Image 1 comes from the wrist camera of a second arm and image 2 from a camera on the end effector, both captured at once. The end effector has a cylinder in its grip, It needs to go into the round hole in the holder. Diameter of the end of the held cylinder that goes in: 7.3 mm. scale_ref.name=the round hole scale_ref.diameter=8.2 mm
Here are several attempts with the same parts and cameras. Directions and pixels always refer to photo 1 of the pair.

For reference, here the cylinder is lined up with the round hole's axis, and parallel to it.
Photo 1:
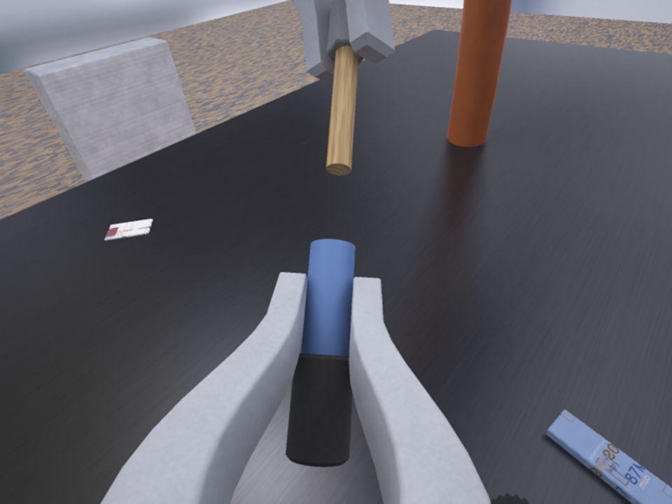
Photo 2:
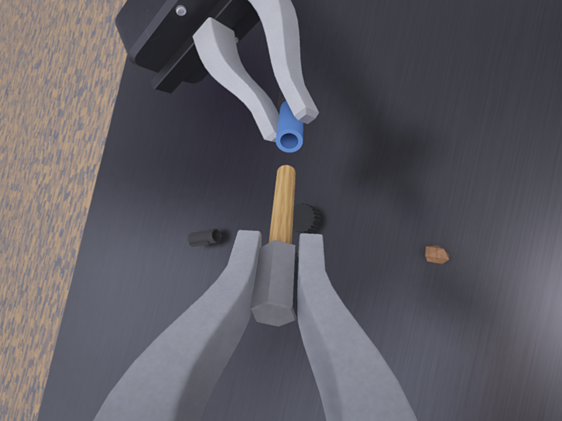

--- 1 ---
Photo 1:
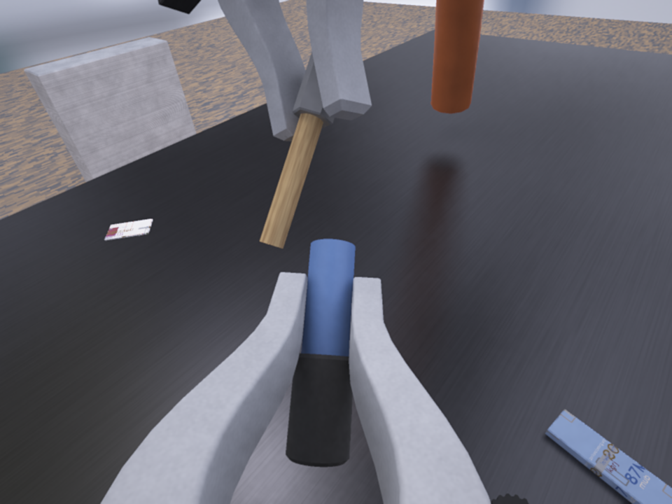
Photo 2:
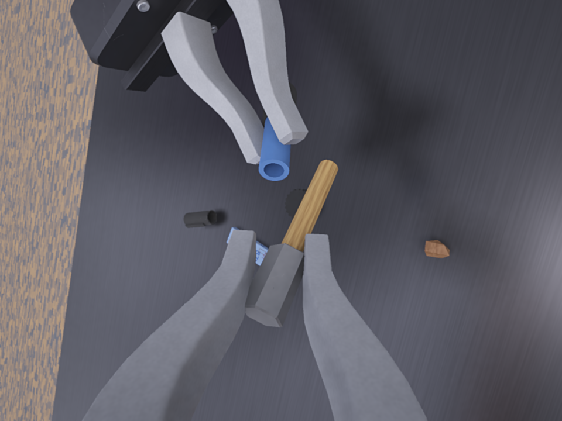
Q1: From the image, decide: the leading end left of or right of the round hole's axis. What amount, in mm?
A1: left, 17.5 mm

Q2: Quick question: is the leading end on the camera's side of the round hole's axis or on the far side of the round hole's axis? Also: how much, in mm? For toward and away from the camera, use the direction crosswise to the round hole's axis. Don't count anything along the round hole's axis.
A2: far side, 12.8 mm
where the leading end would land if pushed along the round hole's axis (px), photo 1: (270, 252)

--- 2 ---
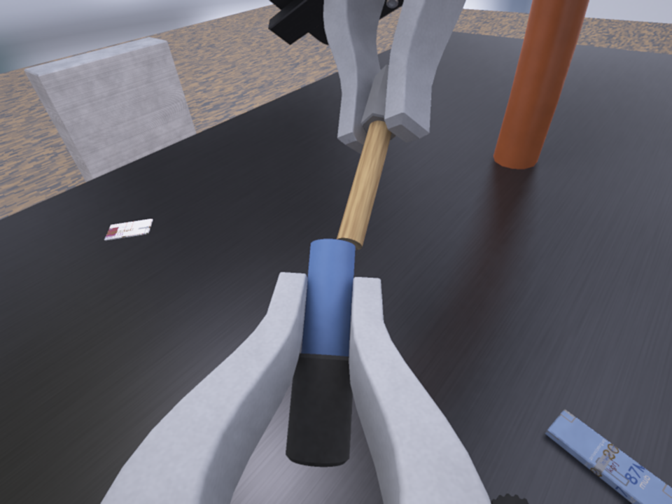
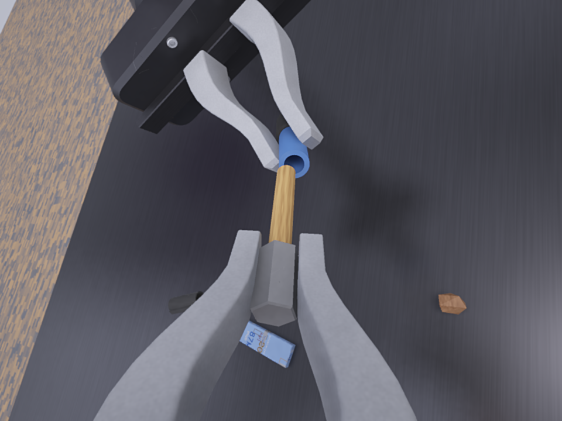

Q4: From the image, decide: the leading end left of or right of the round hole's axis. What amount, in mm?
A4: right, 4.4 mm

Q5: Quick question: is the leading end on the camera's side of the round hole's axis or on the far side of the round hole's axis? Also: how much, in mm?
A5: far side, 0.2 mm
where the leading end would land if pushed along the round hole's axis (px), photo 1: (348, 247)
